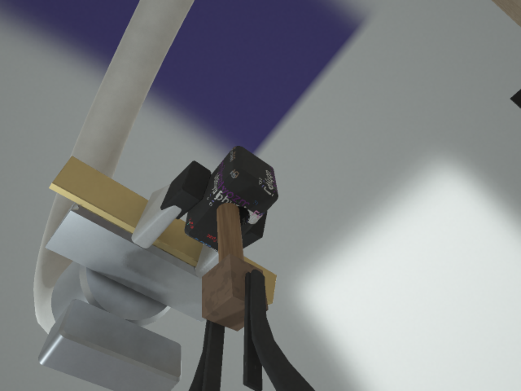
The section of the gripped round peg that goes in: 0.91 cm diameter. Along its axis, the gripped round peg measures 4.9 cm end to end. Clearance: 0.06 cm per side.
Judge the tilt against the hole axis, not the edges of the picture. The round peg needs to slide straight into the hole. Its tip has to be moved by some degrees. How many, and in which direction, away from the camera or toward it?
7.5 degrees, away from the camera.
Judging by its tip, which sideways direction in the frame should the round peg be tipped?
Right
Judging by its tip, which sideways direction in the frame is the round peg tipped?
Left
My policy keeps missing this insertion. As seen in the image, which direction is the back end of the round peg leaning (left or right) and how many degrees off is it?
Right, 3.9 degrees
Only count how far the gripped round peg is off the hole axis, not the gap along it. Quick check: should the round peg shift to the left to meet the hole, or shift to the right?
It should shift to the right.
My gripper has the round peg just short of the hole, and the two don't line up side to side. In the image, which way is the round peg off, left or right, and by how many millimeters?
Left, 4.3 mm
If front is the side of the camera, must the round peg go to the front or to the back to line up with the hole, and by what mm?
To the back, 4.0 mm.
